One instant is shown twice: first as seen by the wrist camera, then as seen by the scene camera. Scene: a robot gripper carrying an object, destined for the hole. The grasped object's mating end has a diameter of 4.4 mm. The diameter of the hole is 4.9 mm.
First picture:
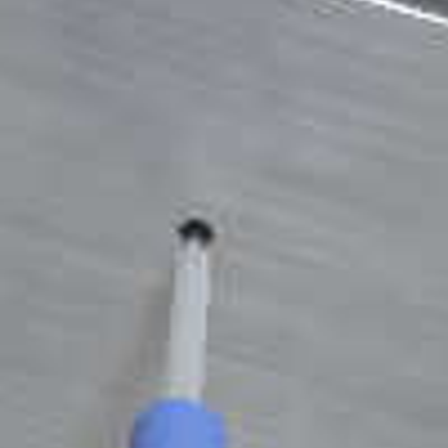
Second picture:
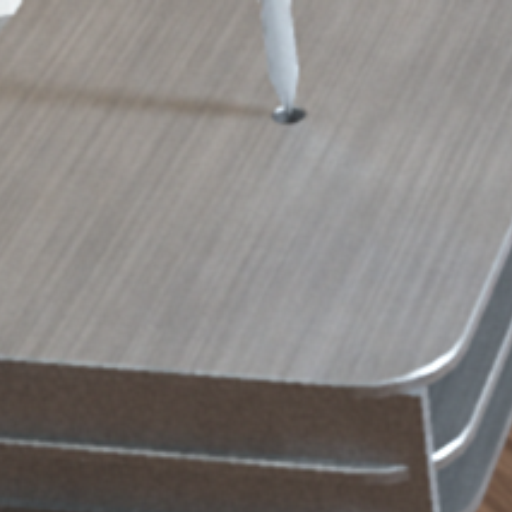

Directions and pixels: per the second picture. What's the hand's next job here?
It's lined up and straight, so guide it straight in.
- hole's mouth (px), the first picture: [195, 236]
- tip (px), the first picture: [194, 236]
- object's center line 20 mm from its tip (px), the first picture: [187, 330]
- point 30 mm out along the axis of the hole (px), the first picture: [183, 384]
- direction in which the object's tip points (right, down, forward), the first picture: [0.09, -0.36, 0.93]
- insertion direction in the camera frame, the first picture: [0.09, -0.35, 0.93]
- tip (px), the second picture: [289, 114]
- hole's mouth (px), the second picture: [289, 114]
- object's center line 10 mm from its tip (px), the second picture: [280, 53]
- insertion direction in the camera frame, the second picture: [0.06, 0.73, 0.68]
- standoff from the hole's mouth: 0.0002 m
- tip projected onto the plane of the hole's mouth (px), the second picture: [289, 114]
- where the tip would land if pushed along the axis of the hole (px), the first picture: [195, 236]
